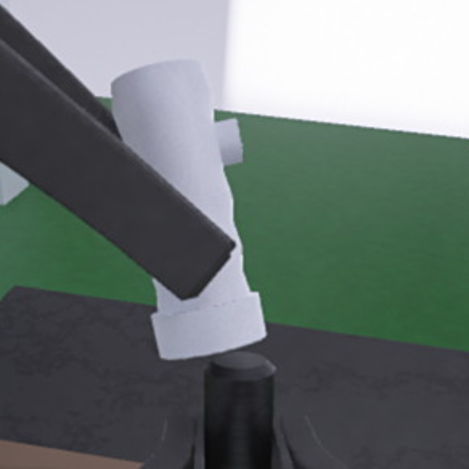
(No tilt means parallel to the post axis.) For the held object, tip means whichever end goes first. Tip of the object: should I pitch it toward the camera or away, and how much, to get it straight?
Away, 8°

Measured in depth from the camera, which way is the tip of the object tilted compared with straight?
Toward the camera

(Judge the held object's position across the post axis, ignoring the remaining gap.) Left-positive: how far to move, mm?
-6 mm

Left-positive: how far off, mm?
6 mm

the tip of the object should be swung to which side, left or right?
left

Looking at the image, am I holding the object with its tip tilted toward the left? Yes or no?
No

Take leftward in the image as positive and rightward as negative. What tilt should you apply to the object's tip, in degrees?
12°
